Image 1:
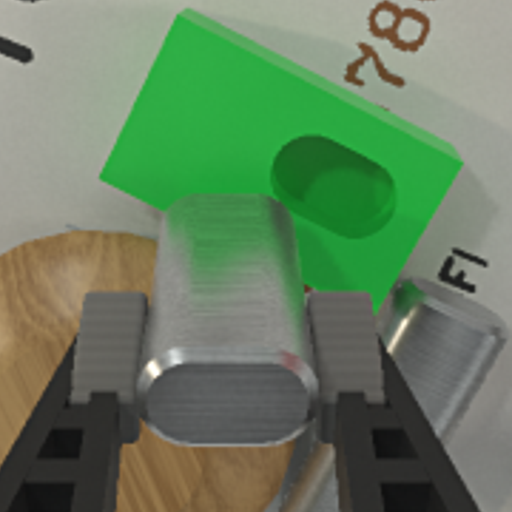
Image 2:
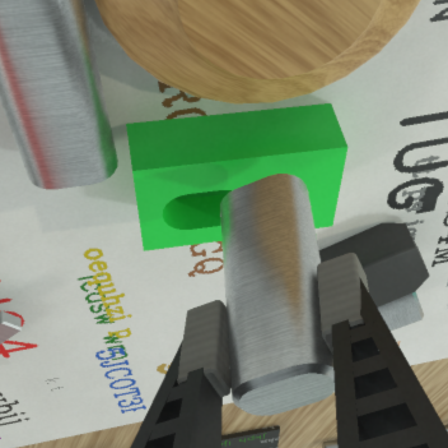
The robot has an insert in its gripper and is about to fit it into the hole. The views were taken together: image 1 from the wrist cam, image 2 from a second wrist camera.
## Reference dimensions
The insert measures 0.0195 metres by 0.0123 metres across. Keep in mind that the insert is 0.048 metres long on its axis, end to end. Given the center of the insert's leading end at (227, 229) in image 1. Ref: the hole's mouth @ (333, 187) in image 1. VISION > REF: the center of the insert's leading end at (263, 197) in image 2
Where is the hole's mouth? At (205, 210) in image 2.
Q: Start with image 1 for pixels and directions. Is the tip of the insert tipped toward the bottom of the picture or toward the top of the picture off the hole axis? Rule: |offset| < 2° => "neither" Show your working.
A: Tip at (227, 229)
30 mm back along its center line: (227, 323)
If it were straight, that would be at (208, 295)
The difference has a component of 28.8 px toward the bottom of the picture
At about 7.91 px/mm, that's 28.8 / 7.91 = 3.6 mm
Its tail end leans asin(3.6 / 30) = 7° that way, so its tip points toward the top of the picture
So: up
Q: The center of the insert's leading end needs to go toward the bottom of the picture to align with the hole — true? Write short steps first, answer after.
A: Tip at (227, 229), hole at (333, 187)
Gap along the axis ≈ 7.9 mm
Pushed straight in, it lands at (231, 216)
Its miss has a component of 30.8 px toward the bottom of the picture
Scale that way ≈ 6.47 px/mm
Offset = 30.8 / 6.47 = 4.8 mm
So: no
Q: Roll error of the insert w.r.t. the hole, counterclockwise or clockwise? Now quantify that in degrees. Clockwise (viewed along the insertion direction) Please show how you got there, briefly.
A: Across its tip, its midline runs from (169, 229) to (285, 229)
Matched to the hole, that would run from (174, 205) to (279, 253)
So it's rolled about 26° counterclockwise
So: counterclockwise, 26°
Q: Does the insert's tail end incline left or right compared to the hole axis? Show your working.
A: Tip at (227, 229)
30 mm back along its center line: (227, 323)
If it were straight, that would be at (208, 295)
The difference has a component of 18.9 px right
At about 8.34 px/mm, that's 18.9 / 8.34 = 2.3 mm
Its tail end leans asin(2.3 / 30) = 4° that way, so its tip points left
So: right
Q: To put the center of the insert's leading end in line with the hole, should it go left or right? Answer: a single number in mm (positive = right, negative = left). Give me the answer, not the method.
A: 15.3
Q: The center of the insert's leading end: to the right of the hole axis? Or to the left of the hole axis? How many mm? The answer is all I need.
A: left, 15.3 mm
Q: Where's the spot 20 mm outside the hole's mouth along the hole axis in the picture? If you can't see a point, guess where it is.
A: (336, 221)
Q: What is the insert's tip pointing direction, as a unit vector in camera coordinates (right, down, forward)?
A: [0.00, -0.40, 0.92]
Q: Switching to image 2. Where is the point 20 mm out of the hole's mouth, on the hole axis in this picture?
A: (219, 280)
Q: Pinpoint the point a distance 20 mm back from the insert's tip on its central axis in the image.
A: (272, 268)
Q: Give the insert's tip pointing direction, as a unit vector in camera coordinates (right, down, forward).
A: [-0.09, -0.75, 0.65]
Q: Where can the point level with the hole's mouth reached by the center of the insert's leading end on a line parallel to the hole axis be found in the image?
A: (256, 170)
